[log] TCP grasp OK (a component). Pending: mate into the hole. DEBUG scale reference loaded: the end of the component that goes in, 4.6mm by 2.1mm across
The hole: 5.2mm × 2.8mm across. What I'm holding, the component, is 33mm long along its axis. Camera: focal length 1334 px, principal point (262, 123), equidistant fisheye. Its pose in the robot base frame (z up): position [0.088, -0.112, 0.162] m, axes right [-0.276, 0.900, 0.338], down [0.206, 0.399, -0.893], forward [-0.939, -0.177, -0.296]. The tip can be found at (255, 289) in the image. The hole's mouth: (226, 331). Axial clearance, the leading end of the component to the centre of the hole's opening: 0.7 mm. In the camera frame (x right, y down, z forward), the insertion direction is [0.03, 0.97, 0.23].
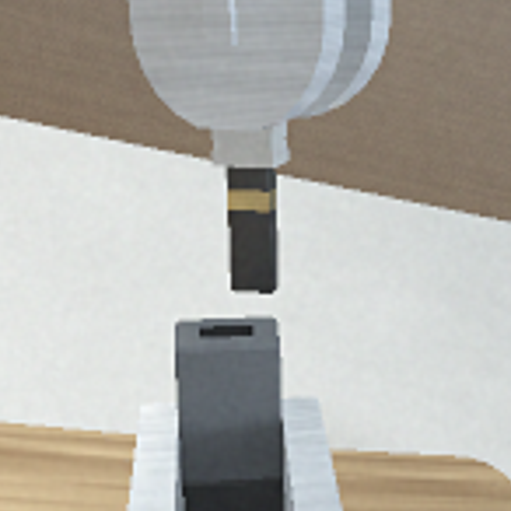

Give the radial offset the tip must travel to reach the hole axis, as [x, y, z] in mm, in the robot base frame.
[9.6, 0.1, -0.3]
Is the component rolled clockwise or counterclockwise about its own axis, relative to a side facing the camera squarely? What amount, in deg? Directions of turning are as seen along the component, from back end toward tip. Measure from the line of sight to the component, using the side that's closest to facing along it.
Unclear from this view: somewhere between 26 deg clockwise and 11 deg counterclockwise. A closer look or another angle would help.
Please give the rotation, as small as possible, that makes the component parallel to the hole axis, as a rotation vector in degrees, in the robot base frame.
[-1, 4, 2]
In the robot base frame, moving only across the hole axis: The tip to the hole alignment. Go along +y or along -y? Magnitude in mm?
+y, 0.1 mm
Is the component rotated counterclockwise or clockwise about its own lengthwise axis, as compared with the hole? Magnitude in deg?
Unclear from this view: somewhere between 34 deg clockwise and 2 deg counterclockwise. A closer look or another angle would help.
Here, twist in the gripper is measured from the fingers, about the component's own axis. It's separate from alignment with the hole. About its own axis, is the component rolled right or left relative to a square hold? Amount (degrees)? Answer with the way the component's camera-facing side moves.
Hard to tell from this view: probably between 9 deg left and 27 deg right. I'd look again from closer, or from another side.
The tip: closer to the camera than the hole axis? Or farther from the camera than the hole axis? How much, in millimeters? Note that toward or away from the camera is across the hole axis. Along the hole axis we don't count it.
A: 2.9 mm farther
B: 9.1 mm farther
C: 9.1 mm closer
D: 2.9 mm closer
B
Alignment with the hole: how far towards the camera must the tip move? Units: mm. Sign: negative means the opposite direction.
9.1
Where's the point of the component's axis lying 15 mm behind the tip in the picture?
(250, 143)
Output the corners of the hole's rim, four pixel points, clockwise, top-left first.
(199, 326), (253, 324), (254, 335), (199, 338)
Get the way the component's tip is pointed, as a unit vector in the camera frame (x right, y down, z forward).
[0.03, 0.99, 0.16]
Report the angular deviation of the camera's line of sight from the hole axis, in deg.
68 deg
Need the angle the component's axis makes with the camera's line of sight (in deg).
74 deg
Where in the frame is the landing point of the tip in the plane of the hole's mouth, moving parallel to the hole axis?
(255, 296)
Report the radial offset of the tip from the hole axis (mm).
9.6 mm
